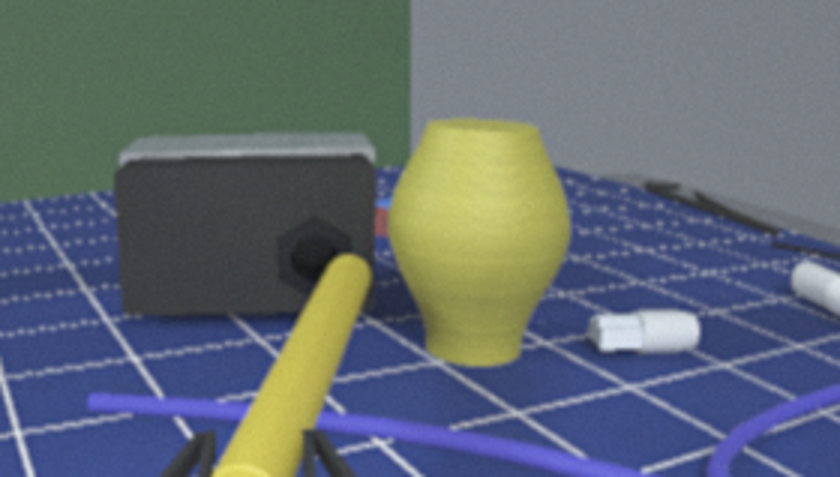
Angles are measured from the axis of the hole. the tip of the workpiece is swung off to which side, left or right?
right

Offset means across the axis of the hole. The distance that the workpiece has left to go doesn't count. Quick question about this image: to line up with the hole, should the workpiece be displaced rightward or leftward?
It should be displaced leftward.

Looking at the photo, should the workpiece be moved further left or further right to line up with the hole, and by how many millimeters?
Further left, 10 mm

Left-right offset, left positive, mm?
-10 mm
